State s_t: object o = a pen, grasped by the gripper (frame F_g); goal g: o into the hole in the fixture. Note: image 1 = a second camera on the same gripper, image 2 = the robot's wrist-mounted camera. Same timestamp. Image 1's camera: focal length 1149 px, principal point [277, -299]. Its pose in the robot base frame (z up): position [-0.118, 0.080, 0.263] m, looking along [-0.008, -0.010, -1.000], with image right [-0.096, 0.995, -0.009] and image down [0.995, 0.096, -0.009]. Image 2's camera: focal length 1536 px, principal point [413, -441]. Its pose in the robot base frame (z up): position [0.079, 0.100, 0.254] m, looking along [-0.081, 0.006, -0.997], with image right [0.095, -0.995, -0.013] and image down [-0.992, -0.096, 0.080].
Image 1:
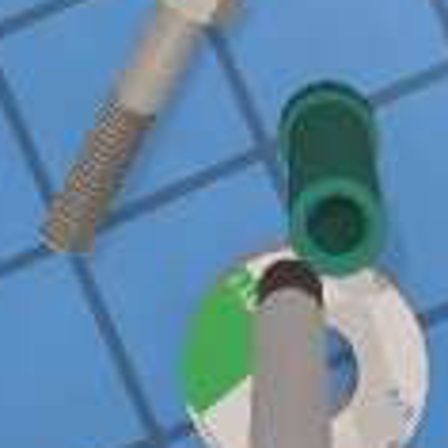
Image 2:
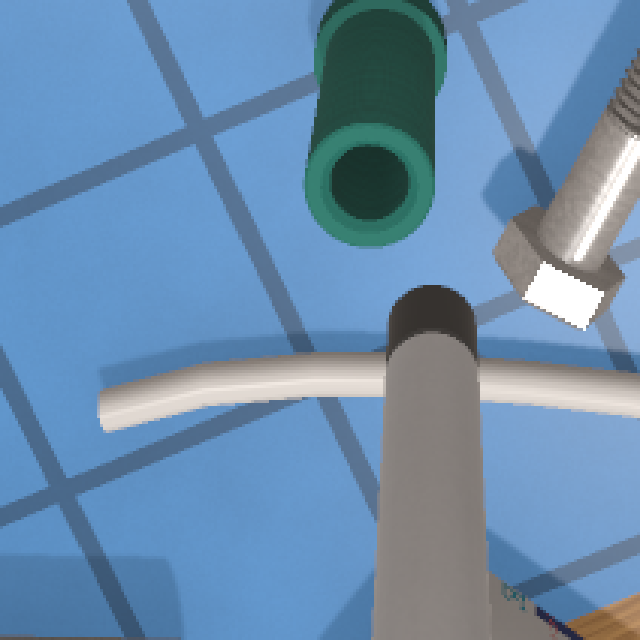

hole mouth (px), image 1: [337, 228]
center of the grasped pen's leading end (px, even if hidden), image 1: [289, 288]
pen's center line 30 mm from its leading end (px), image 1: [290, 400]
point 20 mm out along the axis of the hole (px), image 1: [342, 282]
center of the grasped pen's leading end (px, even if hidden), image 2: [432, 322]
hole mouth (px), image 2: [369, 187]
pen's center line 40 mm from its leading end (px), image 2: [431, 566]
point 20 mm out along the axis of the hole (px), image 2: [362, 265]
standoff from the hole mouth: 27.7 mm
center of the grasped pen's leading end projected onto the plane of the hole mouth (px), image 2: [432, 206]
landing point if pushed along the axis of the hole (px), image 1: [289, 213]
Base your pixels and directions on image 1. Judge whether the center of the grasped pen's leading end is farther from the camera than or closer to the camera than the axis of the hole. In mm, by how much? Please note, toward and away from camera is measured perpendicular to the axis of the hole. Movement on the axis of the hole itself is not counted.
closer, 3.2 mm
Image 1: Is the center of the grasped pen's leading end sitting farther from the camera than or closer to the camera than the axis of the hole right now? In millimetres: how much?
closer, 3.2 mm
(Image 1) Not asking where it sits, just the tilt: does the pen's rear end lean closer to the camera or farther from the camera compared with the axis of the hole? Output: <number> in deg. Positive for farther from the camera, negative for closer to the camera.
0
